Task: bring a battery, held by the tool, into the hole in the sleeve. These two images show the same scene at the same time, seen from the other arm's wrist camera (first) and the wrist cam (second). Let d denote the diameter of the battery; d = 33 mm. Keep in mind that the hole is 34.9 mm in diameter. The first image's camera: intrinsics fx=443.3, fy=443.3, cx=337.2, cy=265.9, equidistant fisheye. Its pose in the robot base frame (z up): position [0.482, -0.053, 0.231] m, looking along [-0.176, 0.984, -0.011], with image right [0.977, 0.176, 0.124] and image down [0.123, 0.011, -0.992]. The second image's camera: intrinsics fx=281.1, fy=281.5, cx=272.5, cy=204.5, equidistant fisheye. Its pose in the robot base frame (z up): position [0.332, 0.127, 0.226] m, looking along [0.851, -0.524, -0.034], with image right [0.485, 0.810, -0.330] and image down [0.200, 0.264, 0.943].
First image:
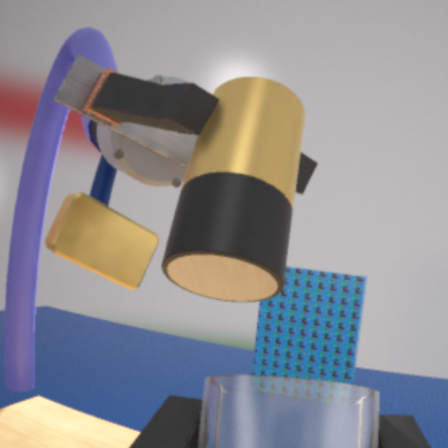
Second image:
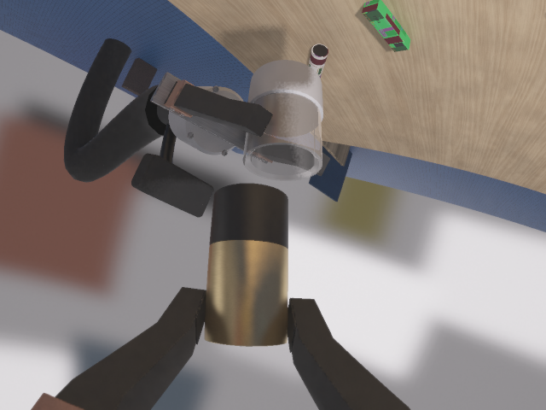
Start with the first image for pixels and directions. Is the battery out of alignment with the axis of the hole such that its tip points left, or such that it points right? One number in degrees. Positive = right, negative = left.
-1
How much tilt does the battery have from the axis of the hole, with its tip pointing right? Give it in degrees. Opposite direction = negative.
-1
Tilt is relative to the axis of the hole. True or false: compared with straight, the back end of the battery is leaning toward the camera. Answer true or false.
false
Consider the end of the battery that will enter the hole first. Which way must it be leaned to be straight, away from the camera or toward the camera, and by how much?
Away from the camera, 3°
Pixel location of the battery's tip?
(221, 280)
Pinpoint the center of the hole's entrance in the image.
(292, 389)
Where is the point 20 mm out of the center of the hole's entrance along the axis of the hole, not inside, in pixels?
(298, 311)
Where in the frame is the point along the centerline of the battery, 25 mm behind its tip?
(236, 201)
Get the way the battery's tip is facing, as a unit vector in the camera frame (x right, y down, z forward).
[-0.05, 0.90, -0.43]
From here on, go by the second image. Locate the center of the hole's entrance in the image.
(282, 164)
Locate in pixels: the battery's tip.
(251, 198)
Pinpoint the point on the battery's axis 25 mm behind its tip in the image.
(248, 254)
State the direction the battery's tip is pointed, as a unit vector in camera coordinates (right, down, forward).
[0.02, -0.93, 0.37]
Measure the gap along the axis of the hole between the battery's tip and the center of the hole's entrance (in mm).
27 mm
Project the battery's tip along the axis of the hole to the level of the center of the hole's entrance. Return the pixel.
(255, 147)
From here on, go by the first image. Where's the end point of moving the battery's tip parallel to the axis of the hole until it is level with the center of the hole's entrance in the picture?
(208, 381)
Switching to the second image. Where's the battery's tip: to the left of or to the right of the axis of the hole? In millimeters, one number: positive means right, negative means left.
-14
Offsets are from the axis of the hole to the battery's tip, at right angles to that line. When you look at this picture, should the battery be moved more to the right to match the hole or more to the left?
right
